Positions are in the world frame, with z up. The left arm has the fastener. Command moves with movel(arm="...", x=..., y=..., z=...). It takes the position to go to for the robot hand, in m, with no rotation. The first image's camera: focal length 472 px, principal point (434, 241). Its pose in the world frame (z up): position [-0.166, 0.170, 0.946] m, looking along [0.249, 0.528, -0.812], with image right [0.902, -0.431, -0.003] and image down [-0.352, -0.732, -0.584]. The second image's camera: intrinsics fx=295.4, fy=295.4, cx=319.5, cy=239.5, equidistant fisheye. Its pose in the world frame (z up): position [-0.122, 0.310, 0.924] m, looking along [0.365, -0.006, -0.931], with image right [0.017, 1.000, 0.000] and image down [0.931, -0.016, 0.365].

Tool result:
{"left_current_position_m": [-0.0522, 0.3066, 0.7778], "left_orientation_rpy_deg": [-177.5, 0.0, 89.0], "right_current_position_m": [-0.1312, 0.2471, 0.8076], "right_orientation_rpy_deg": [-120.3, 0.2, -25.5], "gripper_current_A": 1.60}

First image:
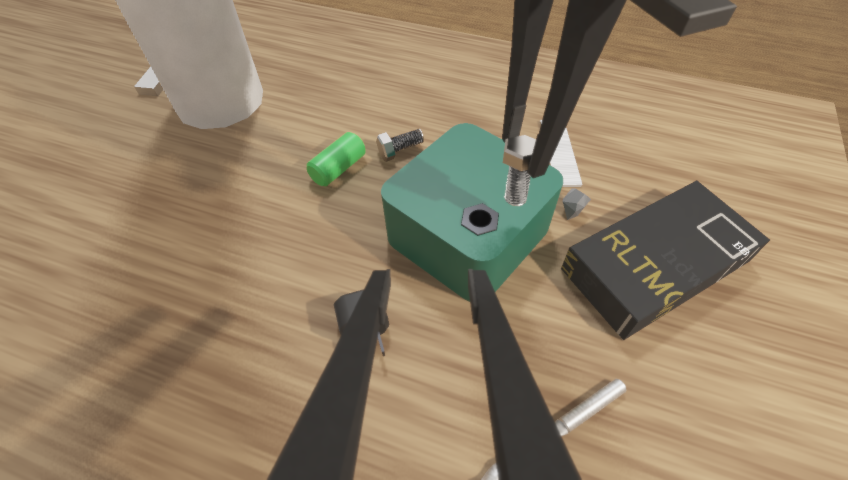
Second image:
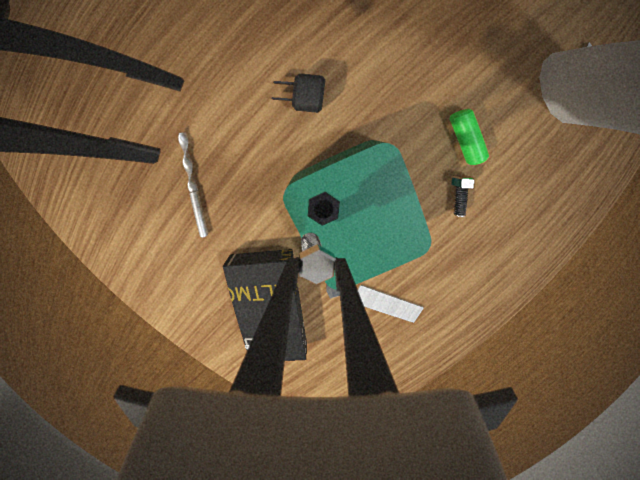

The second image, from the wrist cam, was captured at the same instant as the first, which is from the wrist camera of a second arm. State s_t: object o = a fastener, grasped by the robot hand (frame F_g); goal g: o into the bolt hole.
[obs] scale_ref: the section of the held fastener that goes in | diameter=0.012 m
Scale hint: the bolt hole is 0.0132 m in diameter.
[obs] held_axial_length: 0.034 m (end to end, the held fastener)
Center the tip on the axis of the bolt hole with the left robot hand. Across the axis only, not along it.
movel(arm="left", x=-0.0674, y=0.3155, z=0.7778)
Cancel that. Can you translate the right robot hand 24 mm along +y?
movel(arm="right", x=-0.1312, y=0.2711, z=0.8076)
